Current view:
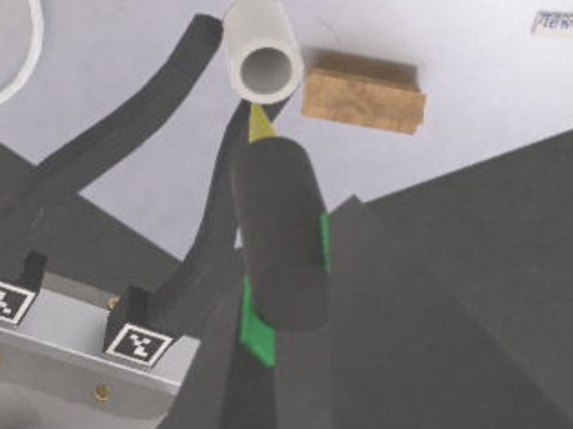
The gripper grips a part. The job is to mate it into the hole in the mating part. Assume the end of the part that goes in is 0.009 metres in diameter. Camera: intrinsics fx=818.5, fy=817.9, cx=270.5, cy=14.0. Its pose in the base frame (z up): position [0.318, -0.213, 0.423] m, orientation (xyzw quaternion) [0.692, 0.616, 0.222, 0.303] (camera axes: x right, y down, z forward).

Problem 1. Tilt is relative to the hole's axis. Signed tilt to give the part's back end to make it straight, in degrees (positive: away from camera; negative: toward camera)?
-3°
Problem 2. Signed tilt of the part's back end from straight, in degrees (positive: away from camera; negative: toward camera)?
+3°
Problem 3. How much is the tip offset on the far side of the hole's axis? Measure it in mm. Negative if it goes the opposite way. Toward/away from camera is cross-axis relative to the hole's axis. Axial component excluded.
5.9
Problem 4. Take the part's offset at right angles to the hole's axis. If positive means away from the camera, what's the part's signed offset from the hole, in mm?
+5.9 mm
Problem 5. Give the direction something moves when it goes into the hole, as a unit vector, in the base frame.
[0.35, -0.23, -0.91]
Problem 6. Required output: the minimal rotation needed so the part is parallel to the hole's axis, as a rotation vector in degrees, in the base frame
[1, -3, 1]
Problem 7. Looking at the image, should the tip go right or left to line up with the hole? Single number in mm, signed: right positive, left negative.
4.1
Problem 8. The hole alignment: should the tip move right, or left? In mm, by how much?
Right, 4.1 mm
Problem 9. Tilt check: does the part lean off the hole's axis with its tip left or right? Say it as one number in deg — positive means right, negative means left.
-1
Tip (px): (255, 105)
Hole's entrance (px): (266, 71)
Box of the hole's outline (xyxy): [240, 47, 292, 94]
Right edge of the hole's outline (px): (292, 65)
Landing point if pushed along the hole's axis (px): (253, 98)
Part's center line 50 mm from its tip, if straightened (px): (285, 251)
